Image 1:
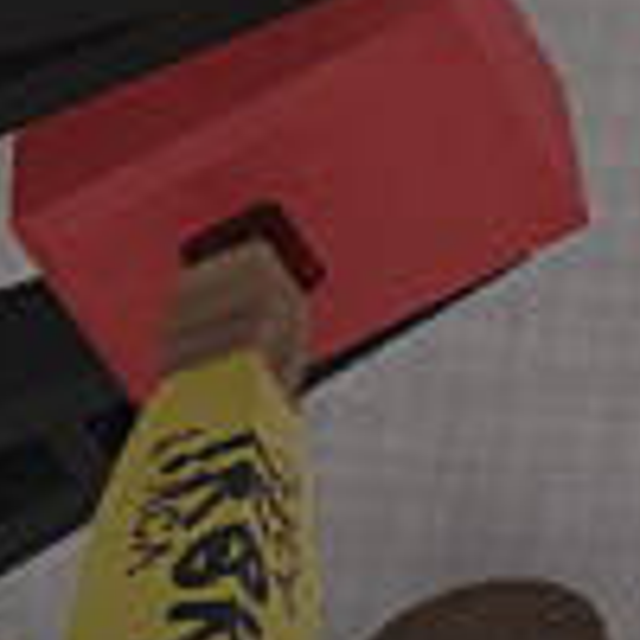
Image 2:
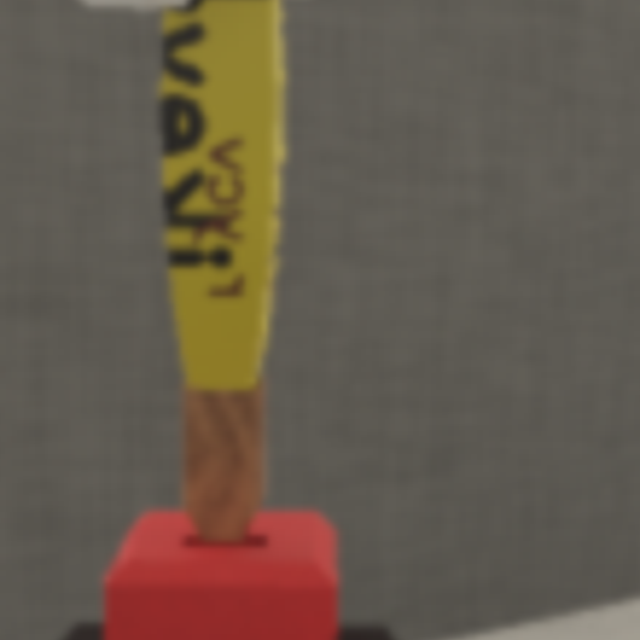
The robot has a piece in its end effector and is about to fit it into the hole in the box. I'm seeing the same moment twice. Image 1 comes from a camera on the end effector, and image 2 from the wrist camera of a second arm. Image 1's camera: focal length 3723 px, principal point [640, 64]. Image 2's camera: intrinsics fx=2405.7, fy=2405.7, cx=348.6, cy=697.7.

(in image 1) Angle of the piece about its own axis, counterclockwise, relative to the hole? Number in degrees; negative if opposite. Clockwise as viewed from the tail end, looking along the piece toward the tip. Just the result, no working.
-4
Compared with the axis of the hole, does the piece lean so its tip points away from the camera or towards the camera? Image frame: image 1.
Towards
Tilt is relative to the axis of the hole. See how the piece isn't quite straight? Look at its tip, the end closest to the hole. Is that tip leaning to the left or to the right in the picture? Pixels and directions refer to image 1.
Right
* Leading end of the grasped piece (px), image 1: [249, 267]
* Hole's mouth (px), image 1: [252, 264]
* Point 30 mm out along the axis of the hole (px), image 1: [264, 634]
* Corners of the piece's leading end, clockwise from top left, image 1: [213, 256], [261, 238], [285, 278], [237, 296]
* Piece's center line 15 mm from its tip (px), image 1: [220, 456]
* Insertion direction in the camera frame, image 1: [-0.11, -0.47, 0.87]
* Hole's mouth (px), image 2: [225, 541]
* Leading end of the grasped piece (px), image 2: [223, 536]
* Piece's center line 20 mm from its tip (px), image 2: [224, 235]
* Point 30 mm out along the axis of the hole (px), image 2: [225, 78]
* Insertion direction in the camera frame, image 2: [-0.01, 0.98, 0.22]
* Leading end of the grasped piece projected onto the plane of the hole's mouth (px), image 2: [223, 541]
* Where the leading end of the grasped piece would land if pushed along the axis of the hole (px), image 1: [249, 263]
